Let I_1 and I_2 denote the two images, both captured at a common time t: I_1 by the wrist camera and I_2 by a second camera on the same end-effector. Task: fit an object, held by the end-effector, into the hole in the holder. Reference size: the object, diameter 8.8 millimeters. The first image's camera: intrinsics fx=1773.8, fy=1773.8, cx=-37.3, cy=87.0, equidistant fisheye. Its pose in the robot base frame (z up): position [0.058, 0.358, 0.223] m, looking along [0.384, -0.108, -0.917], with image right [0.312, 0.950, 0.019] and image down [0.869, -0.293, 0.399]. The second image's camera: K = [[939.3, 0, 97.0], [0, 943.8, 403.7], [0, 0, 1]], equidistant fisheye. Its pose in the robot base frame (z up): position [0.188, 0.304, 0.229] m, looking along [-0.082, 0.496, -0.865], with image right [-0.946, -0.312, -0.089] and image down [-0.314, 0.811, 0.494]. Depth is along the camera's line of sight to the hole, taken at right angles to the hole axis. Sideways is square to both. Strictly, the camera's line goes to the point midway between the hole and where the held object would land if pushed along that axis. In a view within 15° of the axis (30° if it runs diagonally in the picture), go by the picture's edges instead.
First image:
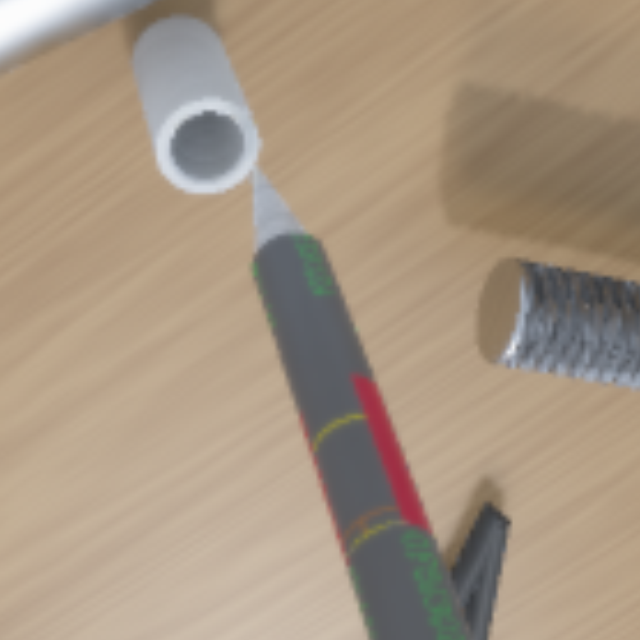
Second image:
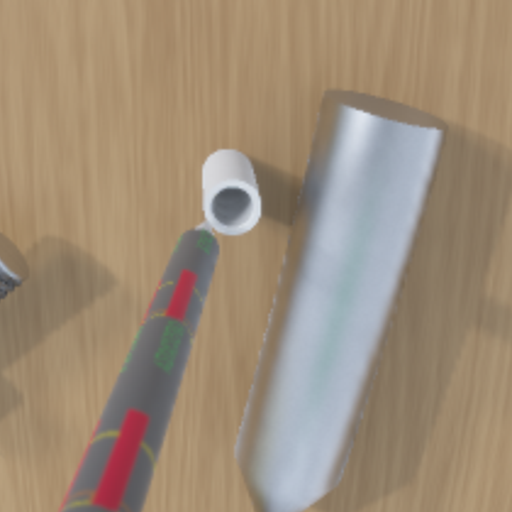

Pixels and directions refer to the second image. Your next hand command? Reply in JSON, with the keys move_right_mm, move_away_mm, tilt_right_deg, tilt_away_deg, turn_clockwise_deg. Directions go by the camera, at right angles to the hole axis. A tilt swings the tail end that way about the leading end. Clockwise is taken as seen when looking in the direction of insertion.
{"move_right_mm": 5.9, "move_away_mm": -2.4, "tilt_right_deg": 7, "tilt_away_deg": 3, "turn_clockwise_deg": 0}
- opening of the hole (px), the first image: (207, 147)
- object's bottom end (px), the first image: (255, 169)
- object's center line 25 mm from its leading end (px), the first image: (299, 290)
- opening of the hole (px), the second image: (232, 207)
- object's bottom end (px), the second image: (207, 222)
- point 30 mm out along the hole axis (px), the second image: (239, 255)
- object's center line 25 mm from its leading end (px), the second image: (194, 257)
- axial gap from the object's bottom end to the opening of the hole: 1.2 mm
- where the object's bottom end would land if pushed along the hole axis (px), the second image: (207, 220)
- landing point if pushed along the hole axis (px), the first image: (253, 164)

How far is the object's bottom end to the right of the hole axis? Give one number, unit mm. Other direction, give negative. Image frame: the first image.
4.6
